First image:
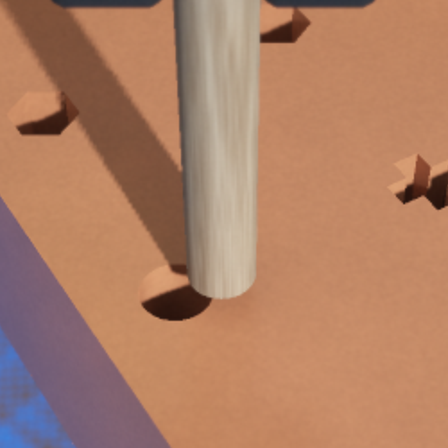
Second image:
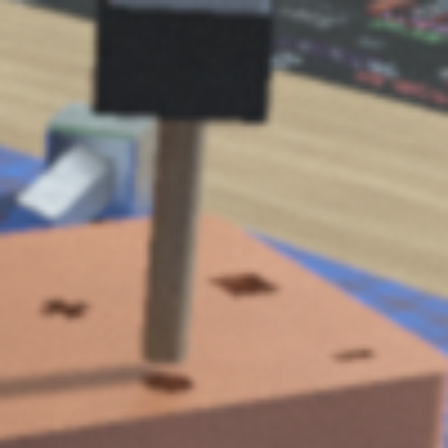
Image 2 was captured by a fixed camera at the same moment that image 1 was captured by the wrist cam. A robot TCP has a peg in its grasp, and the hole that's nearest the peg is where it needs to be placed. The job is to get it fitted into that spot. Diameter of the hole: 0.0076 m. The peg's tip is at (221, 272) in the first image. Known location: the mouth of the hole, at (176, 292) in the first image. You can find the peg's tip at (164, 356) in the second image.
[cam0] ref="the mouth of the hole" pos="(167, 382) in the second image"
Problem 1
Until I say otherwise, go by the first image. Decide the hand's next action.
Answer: Shift the peg 4.6 mm left. Then slide it straight in.
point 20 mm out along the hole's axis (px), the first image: (165, 135)
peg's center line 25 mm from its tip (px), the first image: (217, 63)
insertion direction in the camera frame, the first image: [0.02, 0.54, 0.84]
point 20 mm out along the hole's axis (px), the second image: (177, 248)
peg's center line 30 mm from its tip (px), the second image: (180, 153)
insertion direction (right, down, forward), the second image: [-0.05, 0.92, 0.38]
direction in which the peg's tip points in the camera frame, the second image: [-0.05, 0.92, 0.38]
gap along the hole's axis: 2.1 mm
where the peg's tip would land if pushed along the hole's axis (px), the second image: (163, 370)
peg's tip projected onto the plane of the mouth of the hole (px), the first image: (221, 287)
